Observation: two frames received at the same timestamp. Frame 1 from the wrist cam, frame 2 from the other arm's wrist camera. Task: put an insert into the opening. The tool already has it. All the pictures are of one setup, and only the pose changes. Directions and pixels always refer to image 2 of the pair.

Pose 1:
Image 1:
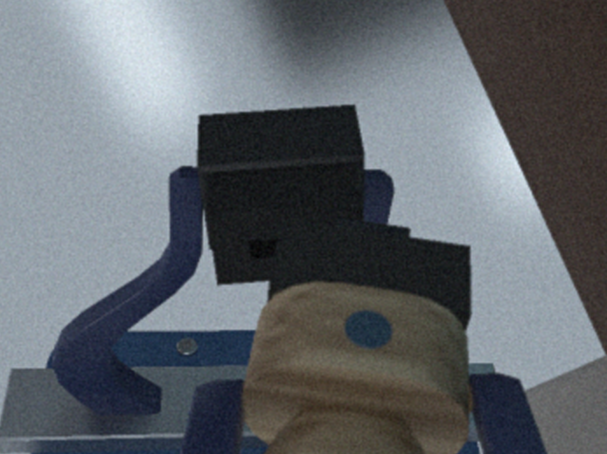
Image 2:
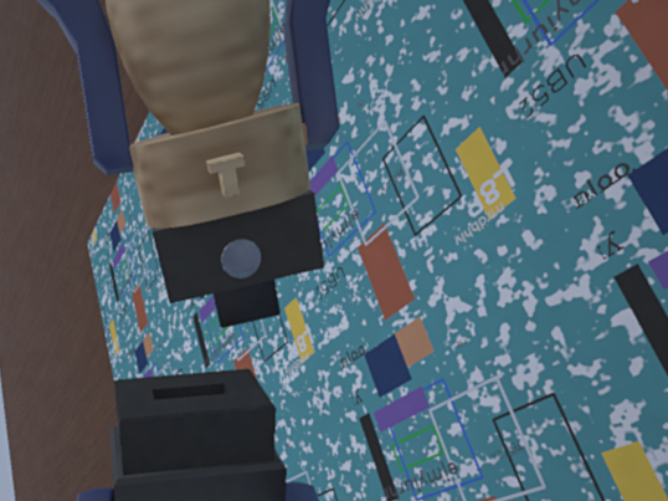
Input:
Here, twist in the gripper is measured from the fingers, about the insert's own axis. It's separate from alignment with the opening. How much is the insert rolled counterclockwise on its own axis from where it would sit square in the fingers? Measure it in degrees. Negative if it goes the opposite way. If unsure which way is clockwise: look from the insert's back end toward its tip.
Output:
-6.8

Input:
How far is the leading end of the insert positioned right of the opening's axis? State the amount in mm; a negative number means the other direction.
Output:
+9.7

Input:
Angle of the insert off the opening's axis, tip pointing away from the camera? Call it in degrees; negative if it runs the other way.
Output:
+2.7

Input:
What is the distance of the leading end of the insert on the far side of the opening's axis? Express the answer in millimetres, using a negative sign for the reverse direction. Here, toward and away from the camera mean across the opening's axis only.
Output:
+12.4
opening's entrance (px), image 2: (190,391)

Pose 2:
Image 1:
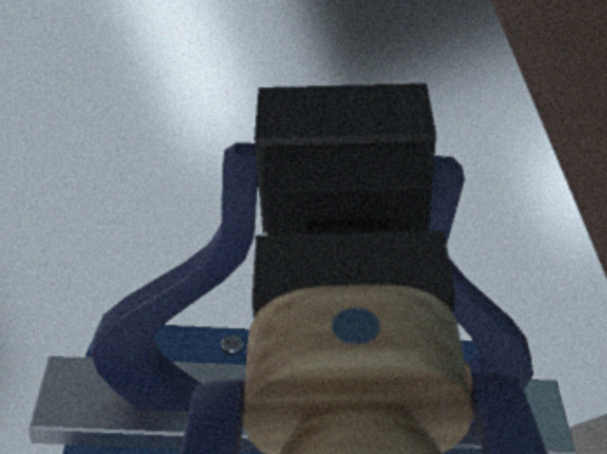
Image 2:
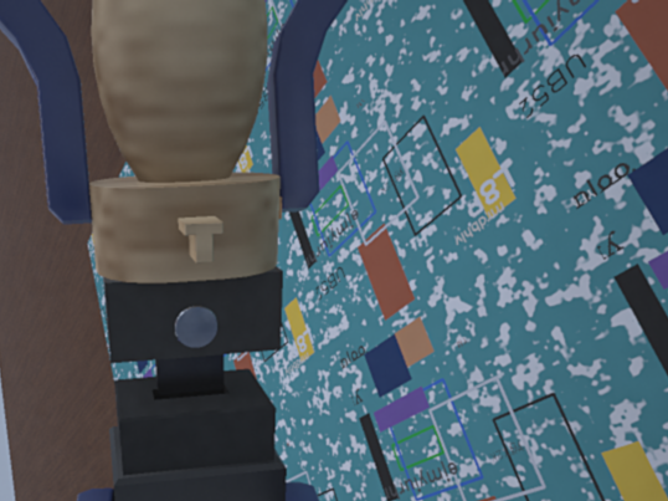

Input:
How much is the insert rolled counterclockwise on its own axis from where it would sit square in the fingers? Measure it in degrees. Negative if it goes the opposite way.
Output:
0.0

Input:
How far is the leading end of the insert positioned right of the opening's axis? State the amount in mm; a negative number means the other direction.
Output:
0.0

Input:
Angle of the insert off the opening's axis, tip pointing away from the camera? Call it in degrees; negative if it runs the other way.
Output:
0.0

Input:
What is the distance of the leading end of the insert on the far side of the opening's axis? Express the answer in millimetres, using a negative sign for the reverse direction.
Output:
0.0
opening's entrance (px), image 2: (190,391)

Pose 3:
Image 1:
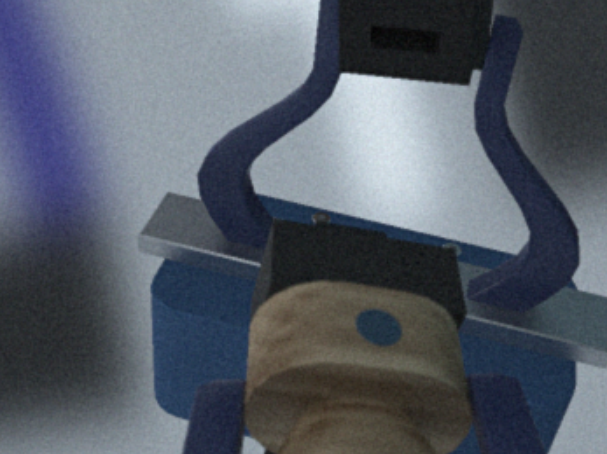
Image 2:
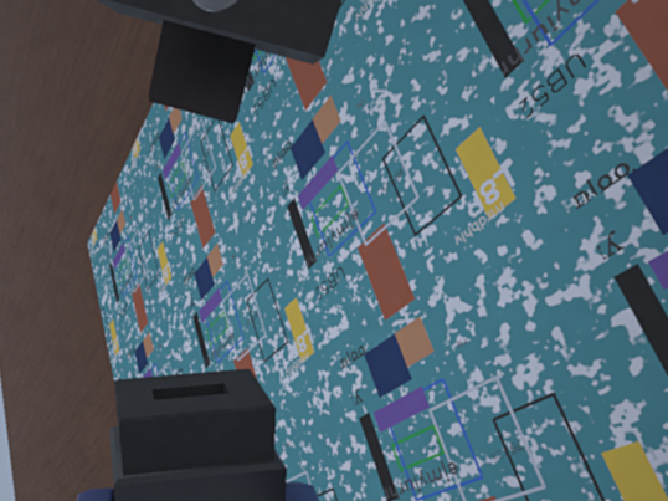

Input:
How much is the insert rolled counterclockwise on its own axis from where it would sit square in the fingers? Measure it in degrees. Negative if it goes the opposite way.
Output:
-14.8

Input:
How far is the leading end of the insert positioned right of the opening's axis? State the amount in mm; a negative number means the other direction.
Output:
+1.2

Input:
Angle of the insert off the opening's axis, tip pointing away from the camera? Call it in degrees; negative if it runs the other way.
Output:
+3.4

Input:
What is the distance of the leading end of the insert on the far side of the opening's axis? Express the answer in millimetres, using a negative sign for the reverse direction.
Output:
-11.7
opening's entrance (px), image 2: (190,391)
